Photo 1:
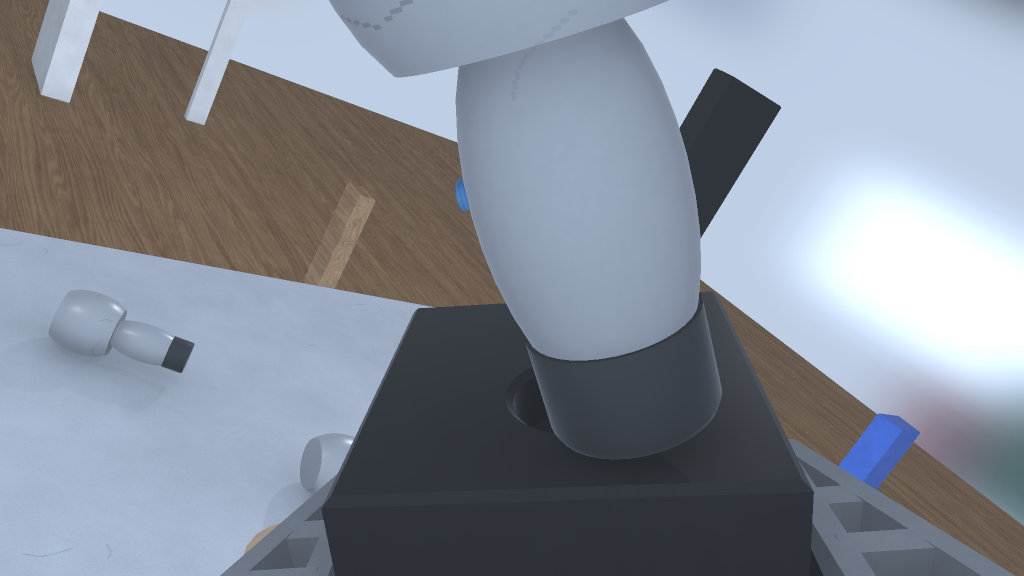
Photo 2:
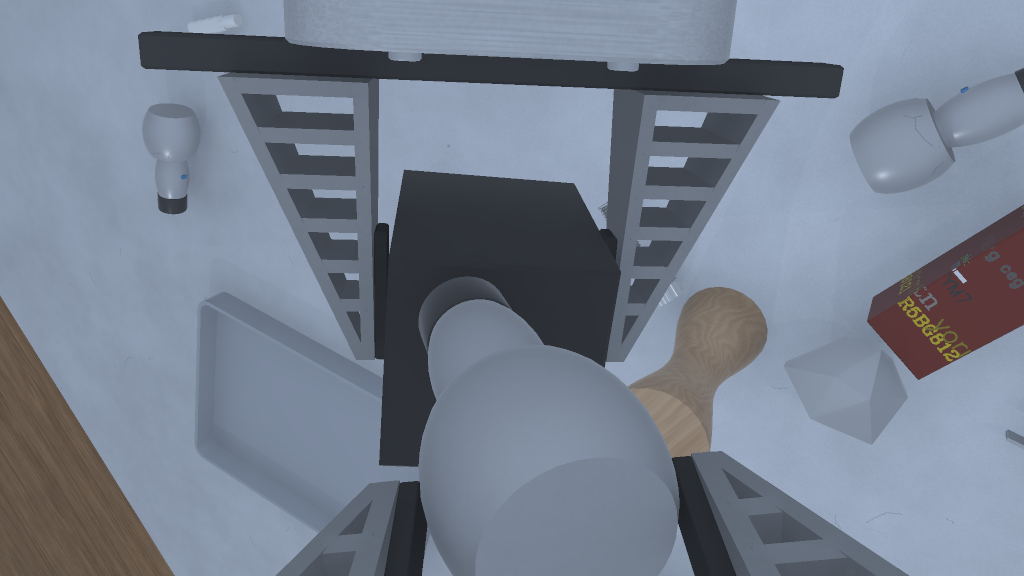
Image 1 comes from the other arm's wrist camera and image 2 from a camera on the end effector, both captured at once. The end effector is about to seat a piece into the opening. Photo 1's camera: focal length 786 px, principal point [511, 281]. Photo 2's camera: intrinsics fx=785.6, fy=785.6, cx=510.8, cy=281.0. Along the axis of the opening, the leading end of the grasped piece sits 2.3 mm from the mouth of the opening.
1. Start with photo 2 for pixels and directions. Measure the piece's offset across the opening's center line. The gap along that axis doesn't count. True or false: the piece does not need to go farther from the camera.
False
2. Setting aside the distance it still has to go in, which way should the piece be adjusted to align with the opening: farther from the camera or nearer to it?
Farther
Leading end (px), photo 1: [635, 408]
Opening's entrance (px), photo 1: [591, 390]
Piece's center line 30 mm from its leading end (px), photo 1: [551, 87]
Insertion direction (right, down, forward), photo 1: [0.09, 0.93, 0.34]
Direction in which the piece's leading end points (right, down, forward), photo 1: [0.27, 0.90, 0.35]
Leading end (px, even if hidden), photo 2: [462, 316]
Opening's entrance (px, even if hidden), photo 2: [480, 352]
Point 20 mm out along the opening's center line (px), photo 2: [486, 413]
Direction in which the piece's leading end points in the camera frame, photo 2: [-0.26, -0.37, 0.89]
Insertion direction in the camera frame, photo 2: [-0.08, -0.40, 0.91]
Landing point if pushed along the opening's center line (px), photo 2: [462, 311]
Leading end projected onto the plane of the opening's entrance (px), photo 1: [636, 430]
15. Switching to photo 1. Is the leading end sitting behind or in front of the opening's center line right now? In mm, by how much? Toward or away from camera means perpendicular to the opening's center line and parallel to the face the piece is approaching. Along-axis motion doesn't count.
In front, 8 mm
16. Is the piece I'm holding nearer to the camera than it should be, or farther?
It's nearer than it should be.
